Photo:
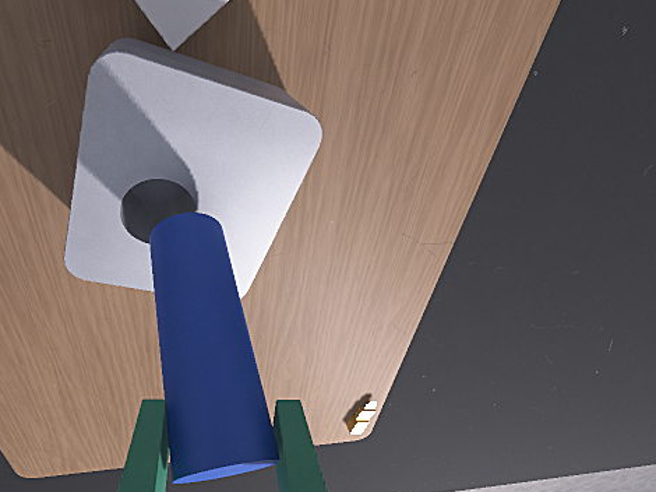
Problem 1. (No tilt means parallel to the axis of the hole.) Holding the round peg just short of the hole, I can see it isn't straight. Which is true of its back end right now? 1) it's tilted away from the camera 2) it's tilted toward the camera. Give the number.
1

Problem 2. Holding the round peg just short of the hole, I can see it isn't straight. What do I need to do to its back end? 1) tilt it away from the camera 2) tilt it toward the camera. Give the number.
2

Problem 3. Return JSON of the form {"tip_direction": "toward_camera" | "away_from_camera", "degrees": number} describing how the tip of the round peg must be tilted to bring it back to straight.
{"tip_direction": "away_from_camera", "degrees": 18.5}

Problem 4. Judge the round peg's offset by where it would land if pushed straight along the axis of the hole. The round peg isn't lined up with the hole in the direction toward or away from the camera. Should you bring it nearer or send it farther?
Nearer

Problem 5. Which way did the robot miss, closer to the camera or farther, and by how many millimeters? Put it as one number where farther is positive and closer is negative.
+4.9 mm

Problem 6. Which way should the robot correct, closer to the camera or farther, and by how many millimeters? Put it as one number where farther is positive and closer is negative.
-4.9 mm

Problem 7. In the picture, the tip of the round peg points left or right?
left

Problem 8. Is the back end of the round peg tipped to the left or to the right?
right

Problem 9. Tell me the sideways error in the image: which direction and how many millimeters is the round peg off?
Right, 11.1 mm

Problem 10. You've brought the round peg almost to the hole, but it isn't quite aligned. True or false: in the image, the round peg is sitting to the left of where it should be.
False

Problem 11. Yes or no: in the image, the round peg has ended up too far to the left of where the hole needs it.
No
